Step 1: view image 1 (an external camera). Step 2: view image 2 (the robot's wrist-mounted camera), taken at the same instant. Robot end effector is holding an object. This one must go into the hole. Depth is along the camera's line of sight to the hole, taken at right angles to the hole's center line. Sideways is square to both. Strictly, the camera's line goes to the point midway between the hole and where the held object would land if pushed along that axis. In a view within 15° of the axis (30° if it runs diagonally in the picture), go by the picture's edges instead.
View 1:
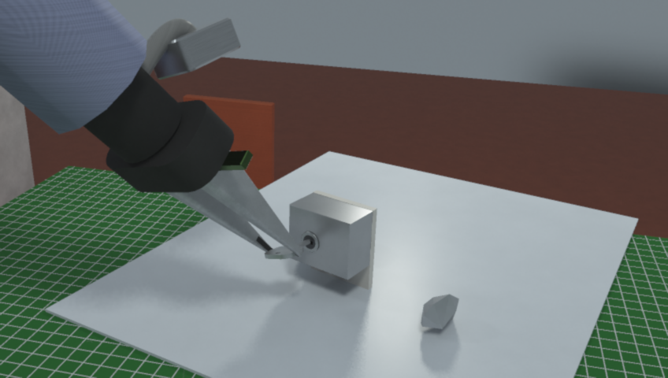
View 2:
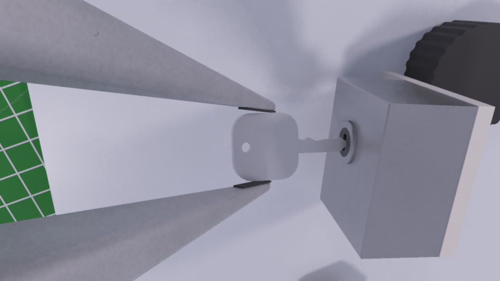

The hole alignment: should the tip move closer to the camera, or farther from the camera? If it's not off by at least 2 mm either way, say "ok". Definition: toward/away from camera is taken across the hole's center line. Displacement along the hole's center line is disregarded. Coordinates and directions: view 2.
ok
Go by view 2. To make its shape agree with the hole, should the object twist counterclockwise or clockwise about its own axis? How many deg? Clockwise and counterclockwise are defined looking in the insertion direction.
Unclear from this view: somewhere between 20 degrees clockwise and 11 degrees counterclockwise. I'd look again from closer, or from another side.
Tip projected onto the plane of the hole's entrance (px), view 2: [345, 143]
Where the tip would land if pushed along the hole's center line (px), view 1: [309, 240]
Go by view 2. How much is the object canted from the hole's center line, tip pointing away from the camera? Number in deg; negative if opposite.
+5
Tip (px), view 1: [309, 240]
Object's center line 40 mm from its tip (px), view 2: [250, 147]
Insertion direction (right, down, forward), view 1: [0.58, -0.29, 0.76]
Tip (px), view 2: [344, 143]
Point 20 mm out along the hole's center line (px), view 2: [297, 141]
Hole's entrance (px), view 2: [344, 142]
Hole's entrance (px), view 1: [309, 242]
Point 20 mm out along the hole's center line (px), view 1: [294, 250]
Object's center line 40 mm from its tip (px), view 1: [279, 254]
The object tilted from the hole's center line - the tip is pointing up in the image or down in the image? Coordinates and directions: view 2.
Up
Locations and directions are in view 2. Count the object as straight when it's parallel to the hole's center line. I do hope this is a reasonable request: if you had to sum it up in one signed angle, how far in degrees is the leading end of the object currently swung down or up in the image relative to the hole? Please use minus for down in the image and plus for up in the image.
+3°
